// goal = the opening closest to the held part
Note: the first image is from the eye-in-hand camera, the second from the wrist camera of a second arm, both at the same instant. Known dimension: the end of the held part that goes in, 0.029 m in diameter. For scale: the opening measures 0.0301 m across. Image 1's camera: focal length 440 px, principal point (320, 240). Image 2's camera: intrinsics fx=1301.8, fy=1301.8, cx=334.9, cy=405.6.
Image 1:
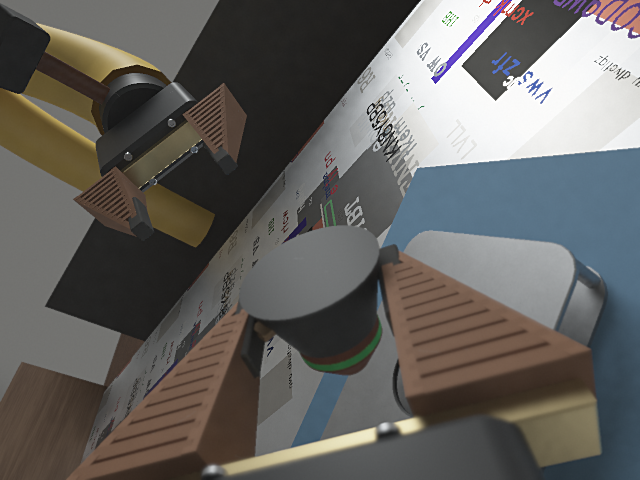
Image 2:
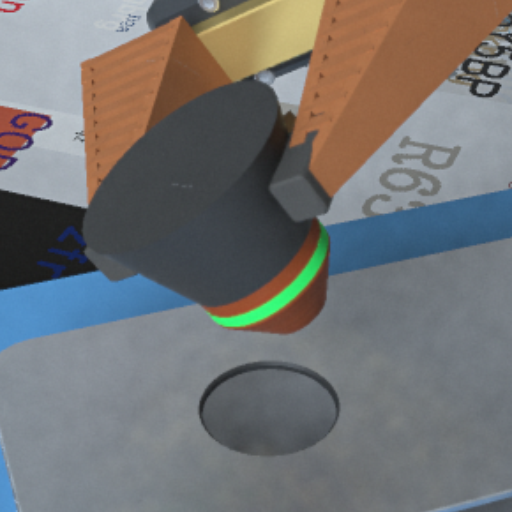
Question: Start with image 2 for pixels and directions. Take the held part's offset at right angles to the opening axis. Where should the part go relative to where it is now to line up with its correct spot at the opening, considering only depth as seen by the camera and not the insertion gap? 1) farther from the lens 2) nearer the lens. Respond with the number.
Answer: 1

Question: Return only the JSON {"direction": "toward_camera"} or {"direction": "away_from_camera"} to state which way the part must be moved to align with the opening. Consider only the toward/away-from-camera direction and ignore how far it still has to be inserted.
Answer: {"direction": "away_from_camera"}

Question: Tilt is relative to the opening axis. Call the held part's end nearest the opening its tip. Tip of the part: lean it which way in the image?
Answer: Left

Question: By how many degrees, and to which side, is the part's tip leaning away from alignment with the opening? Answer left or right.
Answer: 33 degrees, right

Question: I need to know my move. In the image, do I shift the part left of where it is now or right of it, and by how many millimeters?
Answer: Left of it, 6.8 mm

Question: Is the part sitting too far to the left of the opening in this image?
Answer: No

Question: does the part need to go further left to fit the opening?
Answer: yes
